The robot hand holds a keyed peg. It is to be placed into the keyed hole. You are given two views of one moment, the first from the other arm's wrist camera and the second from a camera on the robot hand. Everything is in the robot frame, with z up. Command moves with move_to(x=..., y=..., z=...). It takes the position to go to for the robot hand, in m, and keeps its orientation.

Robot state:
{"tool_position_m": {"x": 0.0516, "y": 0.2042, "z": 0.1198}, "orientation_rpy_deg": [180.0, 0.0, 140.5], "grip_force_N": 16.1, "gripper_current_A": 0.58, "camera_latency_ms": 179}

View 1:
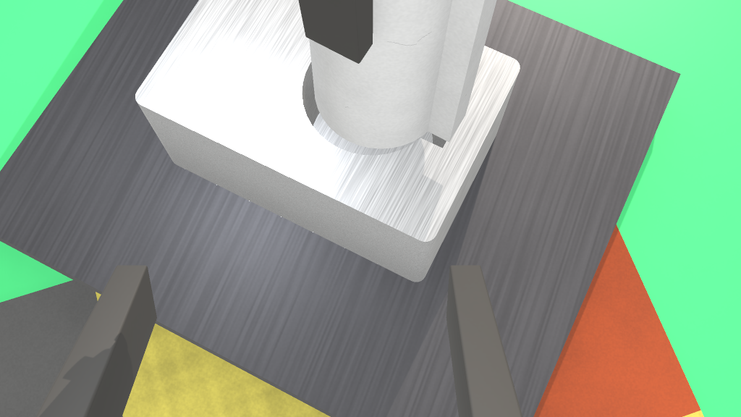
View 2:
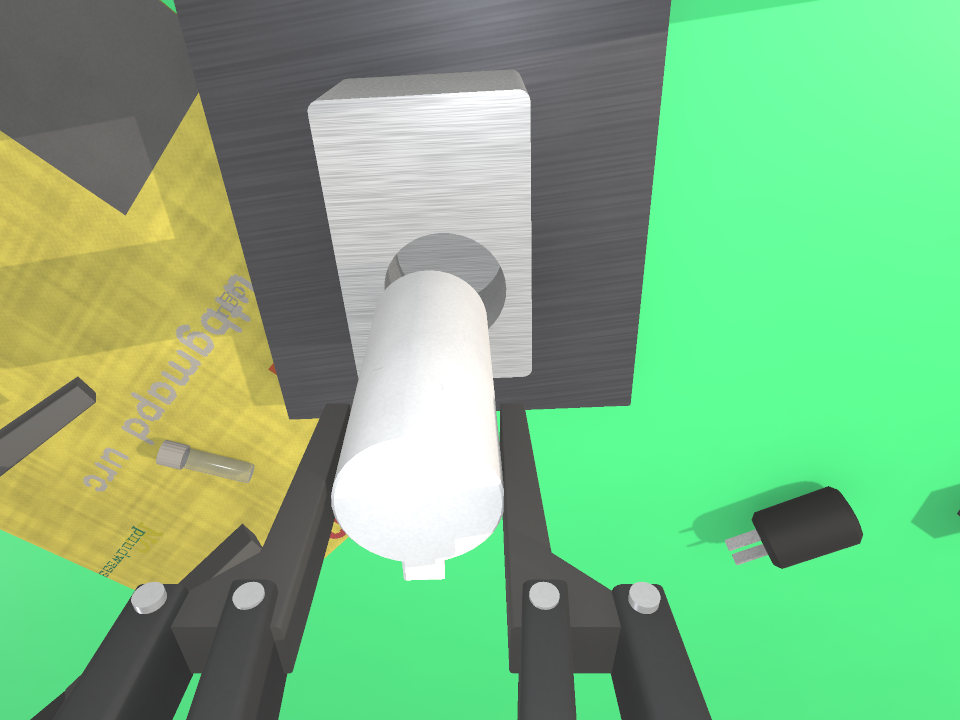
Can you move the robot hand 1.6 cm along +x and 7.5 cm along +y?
move_to(x=0.0676, y=0.2792, z=0.1198)
